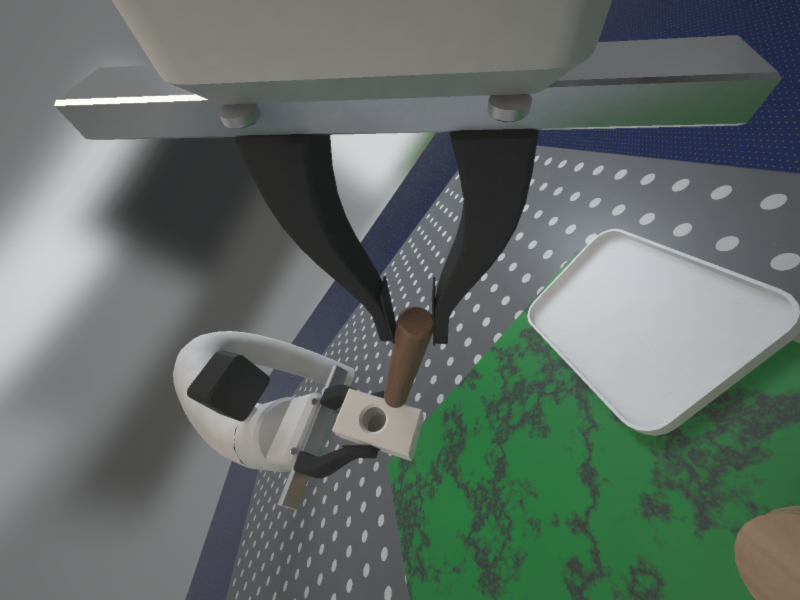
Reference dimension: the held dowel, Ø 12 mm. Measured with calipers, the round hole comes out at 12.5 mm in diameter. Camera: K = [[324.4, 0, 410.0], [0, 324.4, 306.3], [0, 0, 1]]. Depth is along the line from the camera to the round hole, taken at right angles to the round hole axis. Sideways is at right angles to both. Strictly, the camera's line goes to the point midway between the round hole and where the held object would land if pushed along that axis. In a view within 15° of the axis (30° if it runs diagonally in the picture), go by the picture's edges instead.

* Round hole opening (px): [373, 418]
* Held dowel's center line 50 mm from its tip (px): [406, 359]
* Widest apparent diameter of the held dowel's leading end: 19 px
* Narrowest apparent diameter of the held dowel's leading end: 19 px
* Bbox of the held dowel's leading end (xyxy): [385, 387, 404, 406]
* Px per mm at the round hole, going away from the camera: 1.9
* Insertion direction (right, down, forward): [0.07, 0.53, 0.85]
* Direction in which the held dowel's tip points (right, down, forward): [-0.12, 0.53, 0.84]
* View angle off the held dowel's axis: 17°
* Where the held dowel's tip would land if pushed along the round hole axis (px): [395, 397]

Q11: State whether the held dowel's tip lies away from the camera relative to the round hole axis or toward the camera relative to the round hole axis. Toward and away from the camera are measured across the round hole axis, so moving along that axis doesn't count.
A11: Away

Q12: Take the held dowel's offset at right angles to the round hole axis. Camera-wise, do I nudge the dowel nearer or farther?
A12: nearer

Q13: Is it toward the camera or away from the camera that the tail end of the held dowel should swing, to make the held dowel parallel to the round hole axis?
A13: Away

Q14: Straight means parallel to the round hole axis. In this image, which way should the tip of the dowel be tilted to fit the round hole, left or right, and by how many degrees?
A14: Right, 10 degrees

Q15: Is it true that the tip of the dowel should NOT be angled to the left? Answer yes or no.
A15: yes

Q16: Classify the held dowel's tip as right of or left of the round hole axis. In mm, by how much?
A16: Right, 14.9 mm

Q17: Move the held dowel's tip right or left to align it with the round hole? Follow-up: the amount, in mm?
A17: Left, 14.9 mm
